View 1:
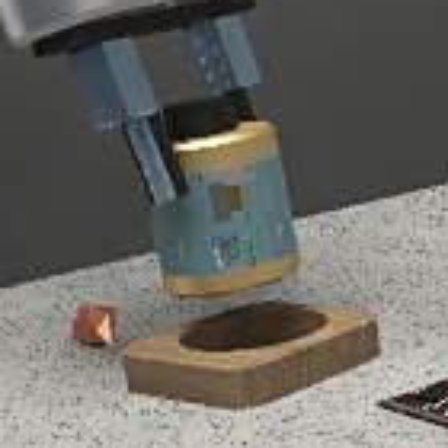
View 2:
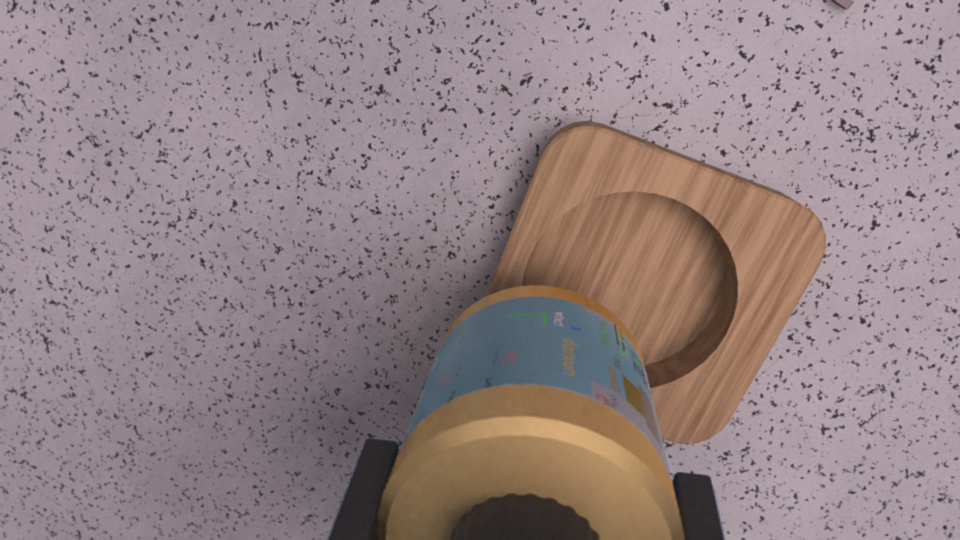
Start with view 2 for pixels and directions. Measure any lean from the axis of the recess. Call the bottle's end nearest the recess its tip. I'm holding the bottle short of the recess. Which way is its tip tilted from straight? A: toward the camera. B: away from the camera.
A
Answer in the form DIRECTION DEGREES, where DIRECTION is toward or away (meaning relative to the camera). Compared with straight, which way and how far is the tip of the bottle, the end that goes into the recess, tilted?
toward 3
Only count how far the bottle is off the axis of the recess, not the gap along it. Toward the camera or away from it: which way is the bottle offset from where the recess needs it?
Away
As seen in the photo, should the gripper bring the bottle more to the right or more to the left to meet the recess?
It should bring it more to the right.
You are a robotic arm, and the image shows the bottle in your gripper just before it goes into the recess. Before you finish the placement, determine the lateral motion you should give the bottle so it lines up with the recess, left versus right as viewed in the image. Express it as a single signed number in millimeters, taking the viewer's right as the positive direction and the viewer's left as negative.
+23.3 mm
